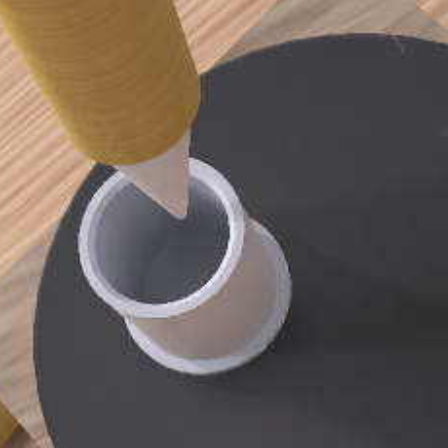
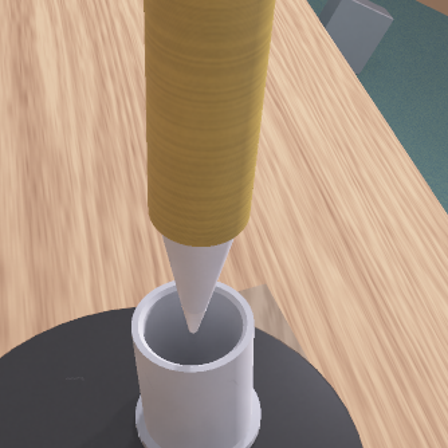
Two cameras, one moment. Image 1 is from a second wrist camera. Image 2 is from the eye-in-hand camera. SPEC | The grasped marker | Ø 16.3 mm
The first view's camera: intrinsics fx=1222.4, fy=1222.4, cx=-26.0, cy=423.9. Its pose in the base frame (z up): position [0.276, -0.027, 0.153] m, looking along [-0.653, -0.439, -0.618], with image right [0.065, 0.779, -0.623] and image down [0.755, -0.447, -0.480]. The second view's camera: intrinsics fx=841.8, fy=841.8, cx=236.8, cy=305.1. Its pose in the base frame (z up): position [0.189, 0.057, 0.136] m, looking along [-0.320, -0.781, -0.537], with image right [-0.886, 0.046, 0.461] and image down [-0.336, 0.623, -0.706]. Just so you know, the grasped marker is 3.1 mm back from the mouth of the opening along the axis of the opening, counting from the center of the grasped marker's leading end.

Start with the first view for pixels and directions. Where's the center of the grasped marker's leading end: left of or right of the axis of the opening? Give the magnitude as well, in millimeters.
Right, 3.9 mm
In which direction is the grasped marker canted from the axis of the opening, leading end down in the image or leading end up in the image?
Down
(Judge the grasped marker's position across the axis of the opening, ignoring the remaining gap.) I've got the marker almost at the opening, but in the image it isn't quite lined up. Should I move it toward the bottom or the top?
bottom
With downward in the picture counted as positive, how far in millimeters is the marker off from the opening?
-1.8 mm
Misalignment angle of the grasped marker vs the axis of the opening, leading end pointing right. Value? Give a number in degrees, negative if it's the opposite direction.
-2.4
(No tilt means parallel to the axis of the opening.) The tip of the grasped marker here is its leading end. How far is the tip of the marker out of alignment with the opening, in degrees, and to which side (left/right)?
2.4 degrees, left
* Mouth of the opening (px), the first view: [159, 235]
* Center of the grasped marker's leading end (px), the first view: [181, 213]
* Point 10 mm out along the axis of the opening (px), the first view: [142, 214]
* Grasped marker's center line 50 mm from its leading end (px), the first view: [94, 22]
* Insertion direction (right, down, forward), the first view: [0.37, 0.15, 0.92]
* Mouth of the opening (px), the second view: [192, 322]
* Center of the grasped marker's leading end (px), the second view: [193, 329]
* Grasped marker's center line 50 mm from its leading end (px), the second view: [203, 126]
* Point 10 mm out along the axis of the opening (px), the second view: [190, 288]
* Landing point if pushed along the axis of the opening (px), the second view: [193, 339]
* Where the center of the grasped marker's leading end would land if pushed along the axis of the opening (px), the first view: [186, 220]
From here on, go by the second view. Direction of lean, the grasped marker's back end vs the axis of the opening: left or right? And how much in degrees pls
Right, 3.6°
